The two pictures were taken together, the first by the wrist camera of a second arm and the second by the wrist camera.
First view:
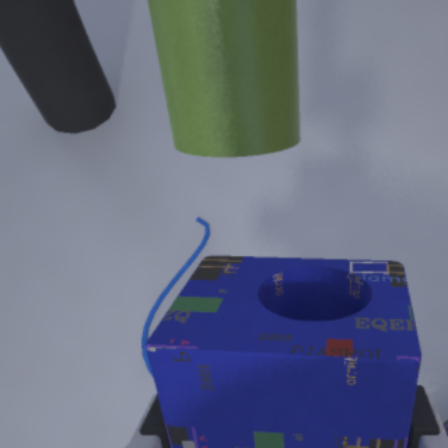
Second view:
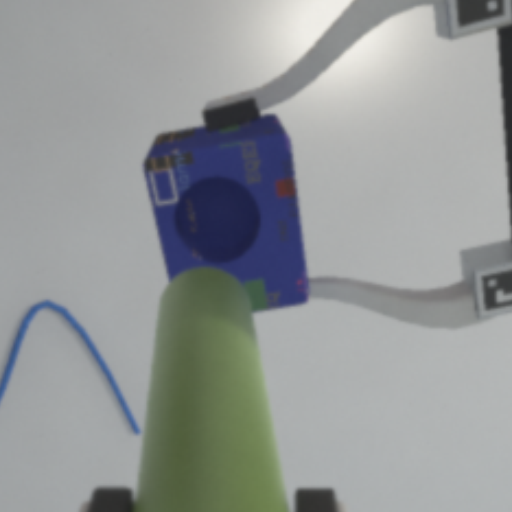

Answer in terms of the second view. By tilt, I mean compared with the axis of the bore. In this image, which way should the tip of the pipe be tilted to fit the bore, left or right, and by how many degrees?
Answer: Right, 2 degrees
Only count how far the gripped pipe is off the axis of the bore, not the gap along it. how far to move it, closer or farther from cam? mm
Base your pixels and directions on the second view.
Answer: closer, 16 mm
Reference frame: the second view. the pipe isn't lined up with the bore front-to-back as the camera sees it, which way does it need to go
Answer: forward, toward the camera
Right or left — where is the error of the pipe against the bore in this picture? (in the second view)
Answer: Left
